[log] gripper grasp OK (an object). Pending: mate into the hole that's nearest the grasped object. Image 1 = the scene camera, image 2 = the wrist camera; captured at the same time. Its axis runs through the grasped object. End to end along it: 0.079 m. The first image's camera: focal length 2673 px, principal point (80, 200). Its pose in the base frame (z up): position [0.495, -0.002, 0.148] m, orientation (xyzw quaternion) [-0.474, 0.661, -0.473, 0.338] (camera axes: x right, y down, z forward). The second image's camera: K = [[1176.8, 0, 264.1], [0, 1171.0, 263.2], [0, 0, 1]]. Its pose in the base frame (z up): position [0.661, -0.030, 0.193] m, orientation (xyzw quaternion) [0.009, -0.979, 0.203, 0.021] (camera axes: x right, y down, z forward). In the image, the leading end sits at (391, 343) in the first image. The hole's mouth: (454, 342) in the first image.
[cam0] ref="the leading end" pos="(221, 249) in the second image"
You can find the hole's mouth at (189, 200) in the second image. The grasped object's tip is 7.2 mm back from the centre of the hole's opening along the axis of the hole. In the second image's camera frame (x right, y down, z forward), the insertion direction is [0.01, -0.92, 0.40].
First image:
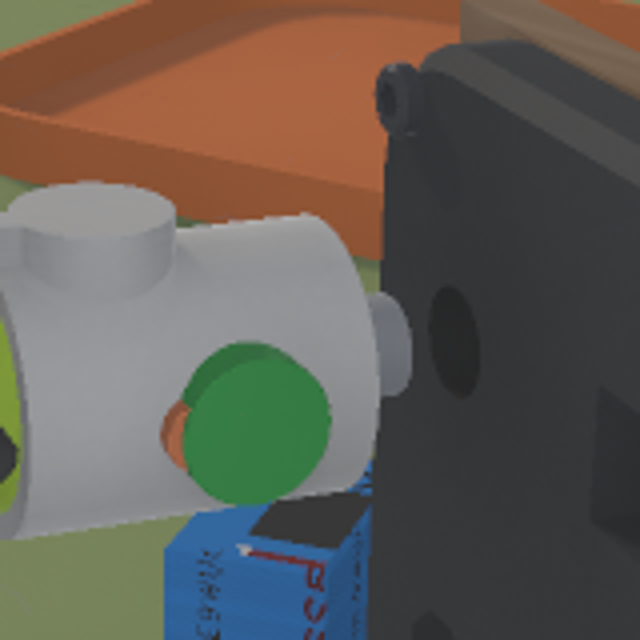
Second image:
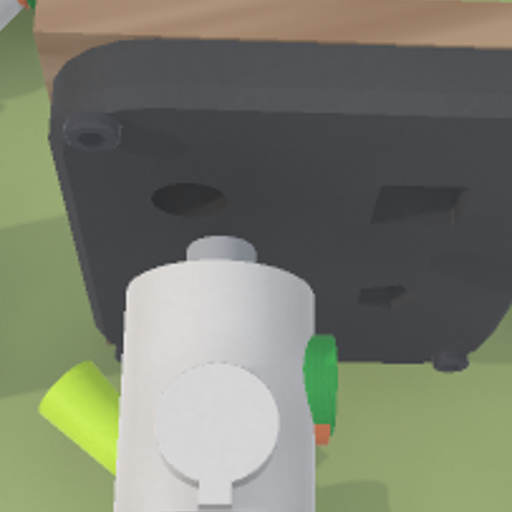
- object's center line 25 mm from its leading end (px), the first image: (70, 385)
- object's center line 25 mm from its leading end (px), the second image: (215, 470)
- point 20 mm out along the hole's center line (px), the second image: (183, 364)
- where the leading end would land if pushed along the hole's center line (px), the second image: (222, 192)
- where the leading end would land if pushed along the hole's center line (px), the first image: (478, 331)
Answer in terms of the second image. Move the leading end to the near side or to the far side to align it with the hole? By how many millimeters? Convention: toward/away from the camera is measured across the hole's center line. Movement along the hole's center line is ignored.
far side, 2.4 mm
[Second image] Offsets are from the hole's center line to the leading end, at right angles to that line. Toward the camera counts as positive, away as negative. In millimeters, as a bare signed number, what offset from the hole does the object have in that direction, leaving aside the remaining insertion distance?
2.4
